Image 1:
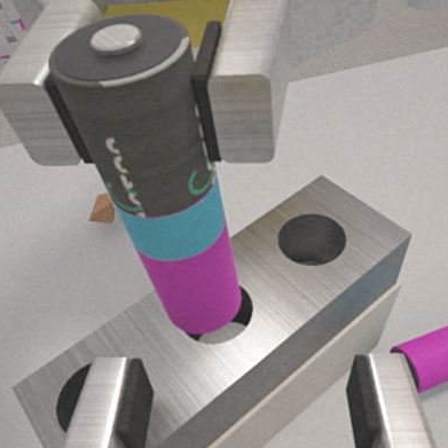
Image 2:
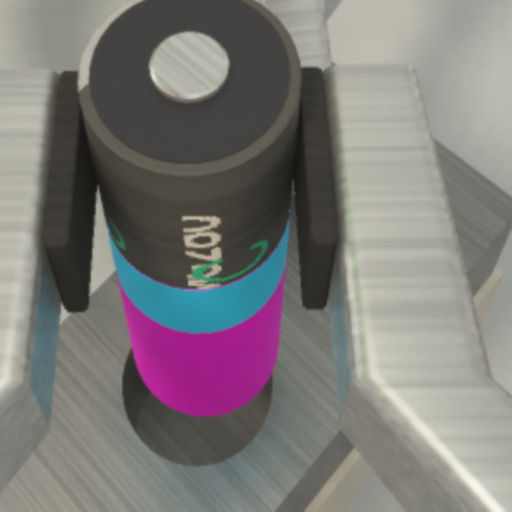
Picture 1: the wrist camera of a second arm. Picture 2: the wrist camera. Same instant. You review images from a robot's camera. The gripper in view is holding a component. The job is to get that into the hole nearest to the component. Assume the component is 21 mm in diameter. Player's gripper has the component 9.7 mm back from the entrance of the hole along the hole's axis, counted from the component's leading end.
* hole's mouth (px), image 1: (215, 310)
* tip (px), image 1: (203, 301)
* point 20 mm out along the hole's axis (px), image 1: (204, 270)
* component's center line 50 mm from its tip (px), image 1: (154, 154)
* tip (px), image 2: (205, 337)
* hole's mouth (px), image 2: (197, 381)
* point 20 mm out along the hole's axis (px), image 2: (192, 332)
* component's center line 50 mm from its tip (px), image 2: (195, 171)
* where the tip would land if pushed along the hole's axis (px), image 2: (207, 360)
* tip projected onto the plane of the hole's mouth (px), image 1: (209, 318)
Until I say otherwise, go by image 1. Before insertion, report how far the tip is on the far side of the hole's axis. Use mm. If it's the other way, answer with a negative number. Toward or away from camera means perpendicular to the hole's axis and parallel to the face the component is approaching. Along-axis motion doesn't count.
-2.1
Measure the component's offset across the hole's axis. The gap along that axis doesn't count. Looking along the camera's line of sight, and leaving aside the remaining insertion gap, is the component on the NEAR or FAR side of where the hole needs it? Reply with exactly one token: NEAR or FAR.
NEAR
